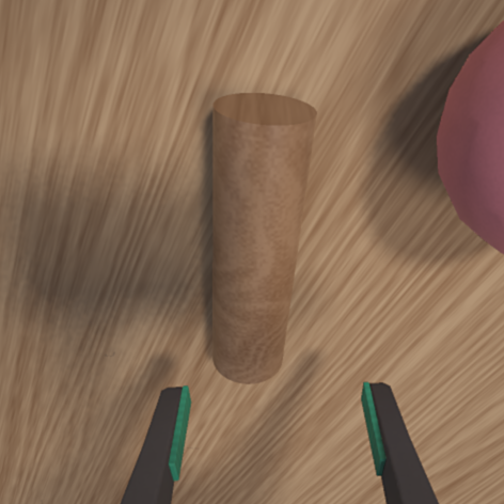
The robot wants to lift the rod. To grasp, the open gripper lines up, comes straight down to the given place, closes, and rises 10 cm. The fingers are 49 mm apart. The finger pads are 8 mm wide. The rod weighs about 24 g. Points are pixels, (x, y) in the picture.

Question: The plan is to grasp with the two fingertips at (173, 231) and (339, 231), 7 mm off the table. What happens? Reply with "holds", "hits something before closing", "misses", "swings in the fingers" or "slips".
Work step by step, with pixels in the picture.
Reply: Way in: clear.
The fingers overlap it by 17 mm from their tips.
Width at the pads: 24 mm
Once gripped, the pads press on it about 5° from head-on.
Weight: about 24 g
Center of mass: (254, 256), 6 mm horizontally from the middle of where it's gripped
The pads can hold that.
Answer: holds
